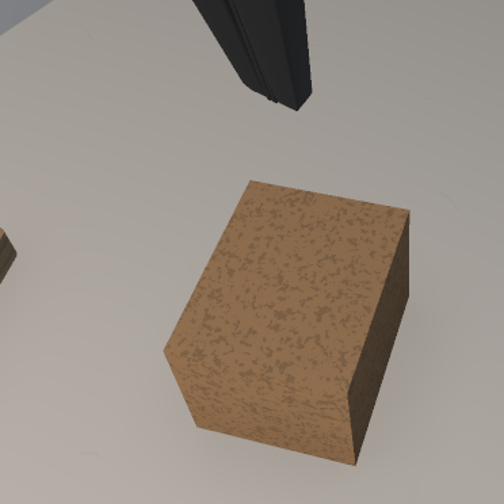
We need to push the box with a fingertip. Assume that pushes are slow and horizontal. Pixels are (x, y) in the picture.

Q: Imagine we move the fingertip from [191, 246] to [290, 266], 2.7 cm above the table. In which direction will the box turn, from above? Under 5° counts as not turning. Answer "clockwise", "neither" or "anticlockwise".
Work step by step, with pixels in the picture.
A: In the picture, it goes mostly right.
The center of mass is at [301, 320].
The push's line passes above the center of mass.
Pushing right, above the center of mass, turns it clockwise.
Answer: clockwise
